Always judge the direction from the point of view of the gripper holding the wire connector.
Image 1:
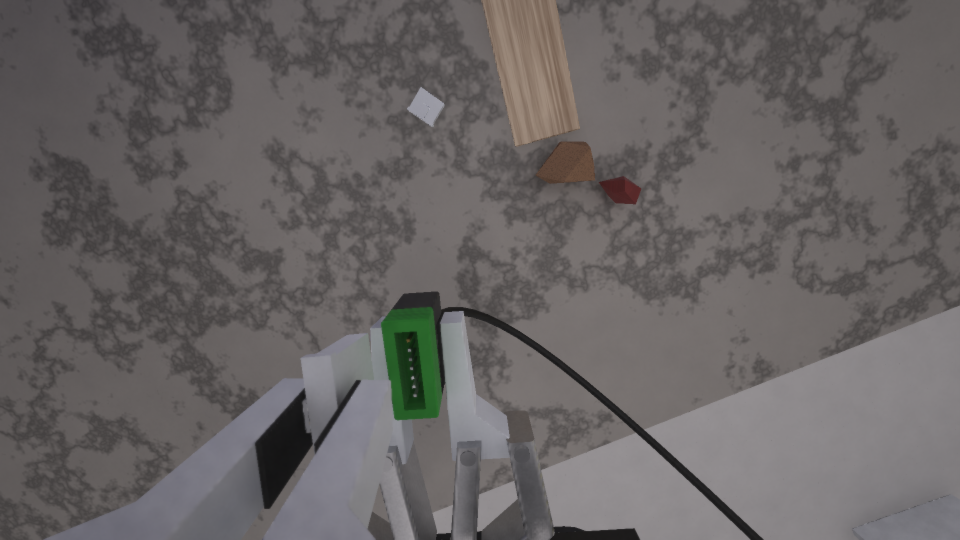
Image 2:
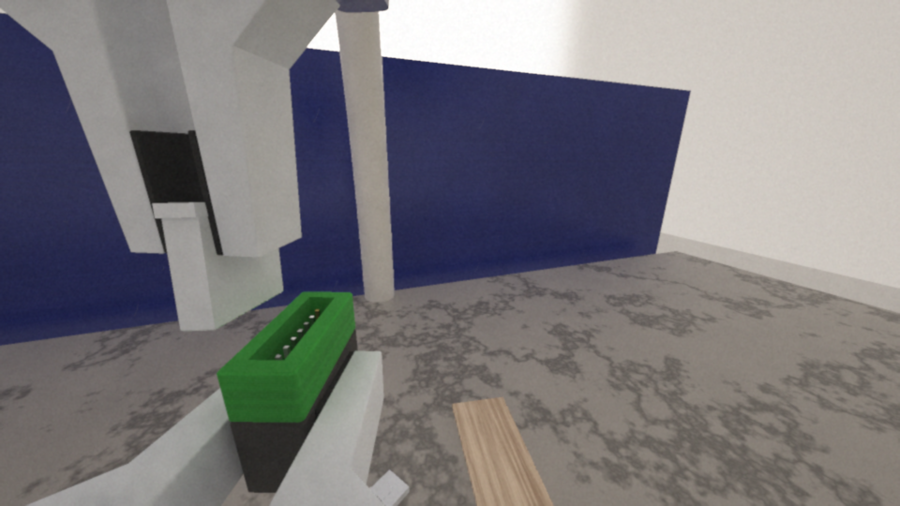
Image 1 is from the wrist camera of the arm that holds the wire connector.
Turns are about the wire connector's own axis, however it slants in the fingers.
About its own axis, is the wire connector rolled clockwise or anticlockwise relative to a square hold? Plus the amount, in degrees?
7° anticlockwise
